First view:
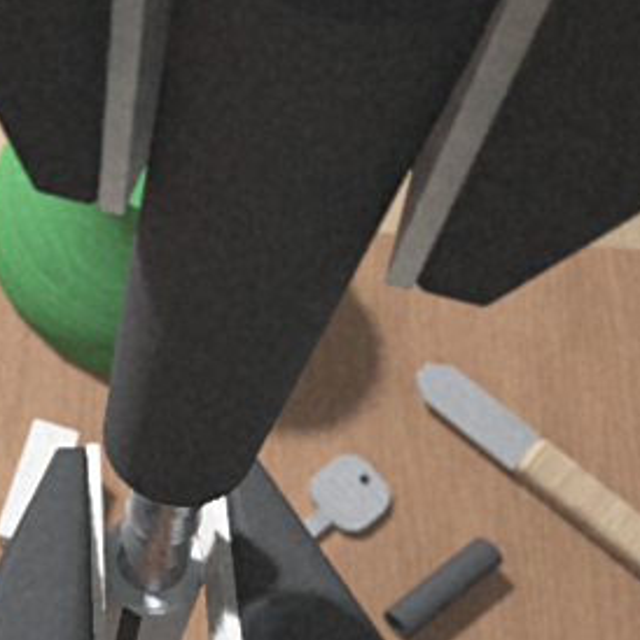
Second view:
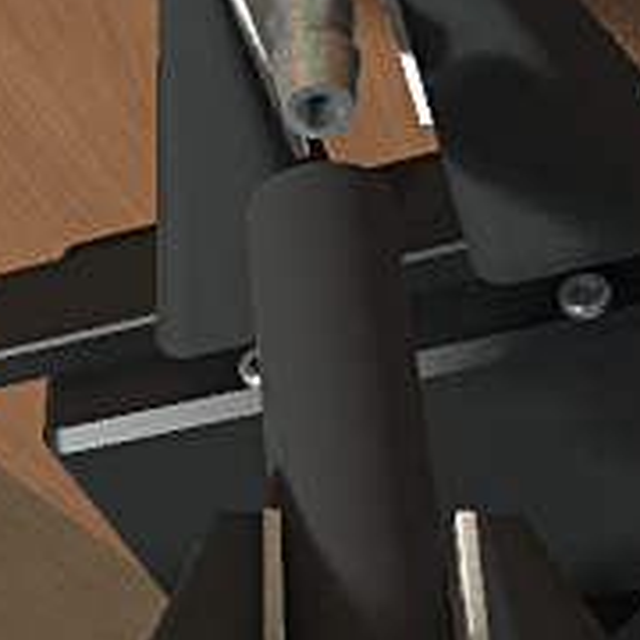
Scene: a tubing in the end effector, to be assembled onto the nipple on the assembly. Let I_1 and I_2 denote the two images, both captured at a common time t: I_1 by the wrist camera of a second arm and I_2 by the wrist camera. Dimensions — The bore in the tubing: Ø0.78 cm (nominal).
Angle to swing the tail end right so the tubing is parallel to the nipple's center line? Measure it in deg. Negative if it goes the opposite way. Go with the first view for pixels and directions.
-2
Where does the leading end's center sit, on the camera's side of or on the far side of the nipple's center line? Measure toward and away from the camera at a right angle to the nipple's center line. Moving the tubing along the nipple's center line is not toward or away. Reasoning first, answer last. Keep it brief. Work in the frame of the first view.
The first view: leading end at (178, 437), nipple at (179, 451)
The second view: leading end at (320, 207), nipple at (319, 111)
Let g be the gap along the axis, d the offset away from the first view's camera, and s the offset to the right in the first view
s ≈ -0.3 mm
In the first view it looks 1.0 mm out along the axis: 0.54 g + 0.84 d = 1.0
In the second view it looks 7.2 mm out along the axis: 0.69 g - 0.73 d + 0.03 s = 7.2
Solving: g = 7.0 mm, d = -3.3 mm
Final answer: camera's side
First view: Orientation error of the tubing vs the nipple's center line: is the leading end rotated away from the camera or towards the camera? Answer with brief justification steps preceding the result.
If it were straight, the tubing would be seen about 33° from end-on
It's seen about 28° from end-on
Its tail end leans 33 - 28 = 5° towards the camera, so its leading end points away from the camera
Final answer: away
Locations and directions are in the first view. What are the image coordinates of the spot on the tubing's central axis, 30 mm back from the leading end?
(272, 161)
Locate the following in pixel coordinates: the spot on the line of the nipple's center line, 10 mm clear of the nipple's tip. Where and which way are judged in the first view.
(196, 382)
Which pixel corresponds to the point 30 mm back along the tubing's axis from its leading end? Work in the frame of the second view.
(358, 552)
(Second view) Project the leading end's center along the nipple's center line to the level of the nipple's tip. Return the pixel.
(315, 142)
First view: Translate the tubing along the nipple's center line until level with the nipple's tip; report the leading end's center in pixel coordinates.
(167, 482)
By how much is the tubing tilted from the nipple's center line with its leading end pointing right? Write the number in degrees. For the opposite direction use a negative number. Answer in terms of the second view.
-2
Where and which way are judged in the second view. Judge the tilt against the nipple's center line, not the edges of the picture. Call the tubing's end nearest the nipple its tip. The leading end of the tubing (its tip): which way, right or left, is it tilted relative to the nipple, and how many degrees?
Left, 2°
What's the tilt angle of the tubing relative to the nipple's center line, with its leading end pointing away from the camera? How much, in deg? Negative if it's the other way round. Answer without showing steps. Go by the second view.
-6
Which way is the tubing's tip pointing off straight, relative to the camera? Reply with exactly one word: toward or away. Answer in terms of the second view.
toward
